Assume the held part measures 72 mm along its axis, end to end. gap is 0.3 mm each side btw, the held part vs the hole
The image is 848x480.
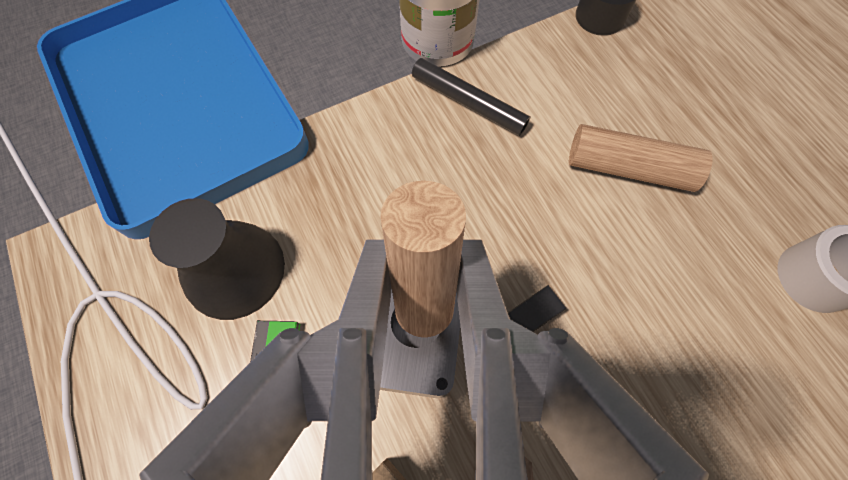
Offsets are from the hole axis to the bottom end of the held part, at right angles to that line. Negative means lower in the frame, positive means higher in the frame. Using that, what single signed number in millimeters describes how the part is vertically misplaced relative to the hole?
-1.7 mm
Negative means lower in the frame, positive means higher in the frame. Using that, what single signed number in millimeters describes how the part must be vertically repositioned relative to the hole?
+1.7 mm
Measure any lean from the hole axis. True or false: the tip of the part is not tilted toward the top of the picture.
True
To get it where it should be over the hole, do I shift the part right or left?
left
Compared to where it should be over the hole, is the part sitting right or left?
right
